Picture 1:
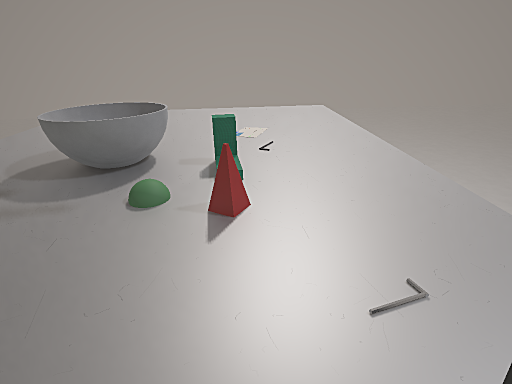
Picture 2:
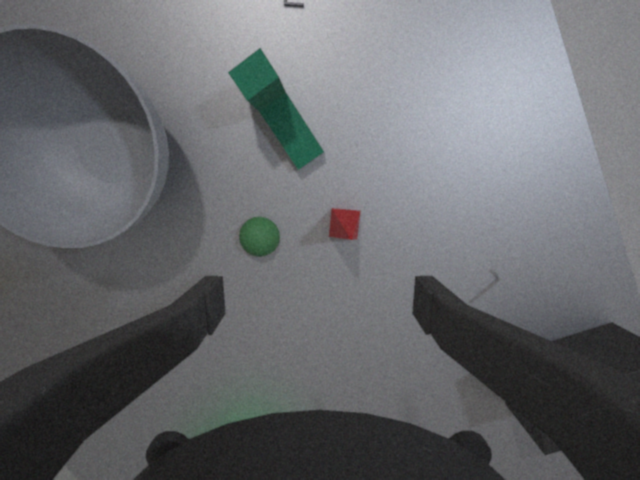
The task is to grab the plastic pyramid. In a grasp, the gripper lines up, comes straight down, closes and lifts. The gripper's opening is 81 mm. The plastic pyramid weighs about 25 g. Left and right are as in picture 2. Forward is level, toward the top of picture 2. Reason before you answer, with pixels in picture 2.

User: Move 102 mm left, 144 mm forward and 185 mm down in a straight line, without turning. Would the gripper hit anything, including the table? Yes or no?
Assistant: Path of the gripper's tip: (319, 294) to (205, 60)
Height above the table: 221 mm to 36 mm
After 211 mm, a finger hits the stepped block at (266, 71).
Answer: Yes
